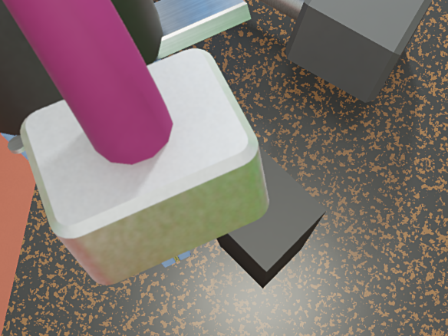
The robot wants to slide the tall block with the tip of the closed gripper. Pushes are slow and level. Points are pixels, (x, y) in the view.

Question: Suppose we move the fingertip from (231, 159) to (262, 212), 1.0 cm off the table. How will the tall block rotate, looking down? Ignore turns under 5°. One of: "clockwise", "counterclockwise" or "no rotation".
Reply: clockwise

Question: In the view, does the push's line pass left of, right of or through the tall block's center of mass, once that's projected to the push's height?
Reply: Right of it

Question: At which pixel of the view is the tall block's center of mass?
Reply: (261, 232)

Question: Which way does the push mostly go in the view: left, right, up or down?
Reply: down
